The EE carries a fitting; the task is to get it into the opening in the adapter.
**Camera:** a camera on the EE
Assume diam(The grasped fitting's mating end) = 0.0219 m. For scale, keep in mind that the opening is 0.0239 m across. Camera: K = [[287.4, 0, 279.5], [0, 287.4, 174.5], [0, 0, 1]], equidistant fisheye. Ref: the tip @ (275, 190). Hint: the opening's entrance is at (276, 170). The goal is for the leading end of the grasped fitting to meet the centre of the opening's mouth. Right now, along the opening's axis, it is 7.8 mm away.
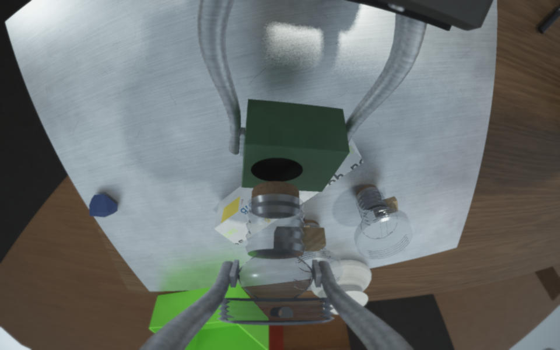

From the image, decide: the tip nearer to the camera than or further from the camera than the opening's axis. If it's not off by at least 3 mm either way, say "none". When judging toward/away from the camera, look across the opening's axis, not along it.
Further
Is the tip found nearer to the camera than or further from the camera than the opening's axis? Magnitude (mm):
Further, 5 mm
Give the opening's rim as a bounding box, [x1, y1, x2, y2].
[250, 157, 302, 181]
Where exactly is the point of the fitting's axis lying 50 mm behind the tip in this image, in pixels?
(275, 301)
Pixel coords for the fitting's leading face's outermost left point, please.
(253, 190)
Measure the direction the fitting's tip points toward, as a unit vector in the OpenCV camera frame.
[-0.01, -0.89, 0.45]
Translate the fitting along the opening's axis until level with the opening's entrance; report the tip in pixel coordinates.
(275, 175)
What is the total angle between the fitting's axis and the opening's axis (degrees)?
0.1 degrees
